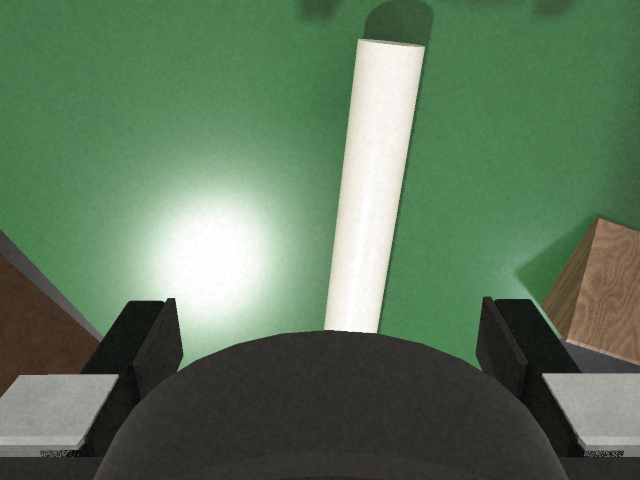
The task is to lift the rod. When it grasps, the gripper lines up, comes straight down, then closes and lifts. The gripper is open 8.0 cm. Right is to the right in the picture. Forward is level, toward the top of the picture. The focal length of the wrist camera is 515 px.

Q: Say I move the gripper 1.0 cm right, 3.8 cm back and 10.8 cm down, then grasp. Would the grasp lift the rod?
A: No
